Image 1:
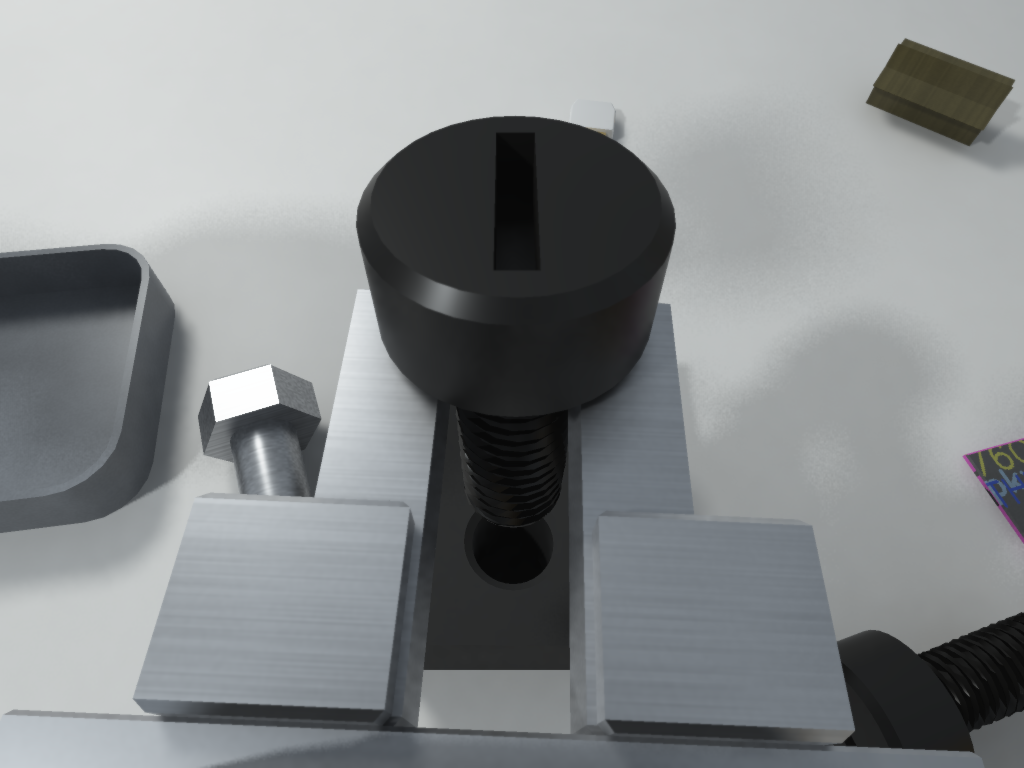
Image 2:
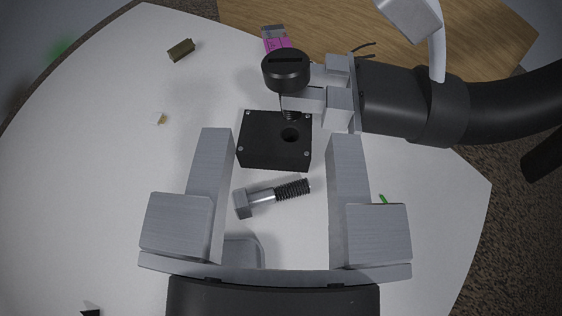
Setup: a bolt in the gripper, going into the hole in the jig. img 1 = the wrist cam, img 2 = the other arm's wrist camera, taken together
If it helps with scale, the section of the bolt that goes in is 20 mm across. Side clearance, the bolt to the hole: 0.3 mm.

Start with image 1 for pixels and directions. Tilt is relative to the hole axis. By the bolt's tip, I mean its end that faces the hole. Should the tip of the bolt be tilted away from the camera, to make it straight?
Yes
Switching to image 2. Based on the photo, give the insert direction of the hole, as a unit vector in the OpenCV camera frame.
[0.01, 0.45, 0.89]
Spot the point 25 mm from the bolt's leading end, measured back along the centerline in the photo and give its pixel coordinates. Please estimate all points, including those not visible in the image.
[289, 98]
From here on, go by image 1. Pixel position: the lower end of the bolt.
[513, 484]
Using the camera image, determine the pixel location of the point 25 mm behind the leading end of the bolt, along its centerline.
[513, 413]
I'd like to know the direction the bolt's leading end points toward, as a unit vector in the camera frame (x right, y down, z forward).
[-0.01, 0.61, 0.79]
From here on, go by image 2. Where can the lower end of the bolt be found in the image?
[291, 114]
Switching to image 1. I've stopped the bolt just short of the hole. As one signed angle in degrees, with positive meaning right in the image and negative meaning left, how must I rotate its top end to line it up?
2°
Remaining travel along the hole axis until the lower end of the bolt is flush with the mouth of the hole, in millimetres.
37 mm
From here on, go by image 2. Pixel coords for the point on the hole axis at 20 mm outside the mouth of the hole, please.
[290, 123]
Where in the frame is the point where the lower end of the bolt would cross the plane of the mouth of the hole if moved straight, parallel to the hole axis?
[290, 134]
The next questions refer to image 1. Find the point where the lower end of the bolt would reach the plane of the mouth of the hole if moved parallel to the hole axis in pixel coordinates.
[509, 542]
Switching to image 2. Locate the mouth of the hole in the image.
[290, 133]
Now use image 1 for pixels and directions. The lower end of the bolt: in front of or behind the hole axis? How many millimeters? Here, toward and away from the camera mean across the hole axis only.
1 mm in front
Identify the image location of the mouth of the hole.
[513, 540]
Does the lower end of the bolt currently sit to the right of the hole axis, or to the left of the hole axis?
left
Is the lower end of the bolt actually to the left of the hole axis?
yes
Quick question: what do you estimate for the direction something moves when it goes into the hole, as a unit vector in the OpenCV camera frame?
[-0.03, 0.53, 0.85]
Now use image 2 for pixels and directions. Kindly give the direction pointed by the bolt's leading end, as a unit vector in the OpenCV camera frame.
[0.11, 0.44, 0.89]
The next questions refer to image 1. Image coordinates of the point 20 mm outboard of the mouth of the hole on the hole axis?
[515, 512]
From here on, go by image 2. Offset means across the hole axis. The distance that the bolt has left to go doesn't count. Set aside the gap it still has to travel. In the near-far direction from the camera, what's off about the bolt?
It's too near the camera.
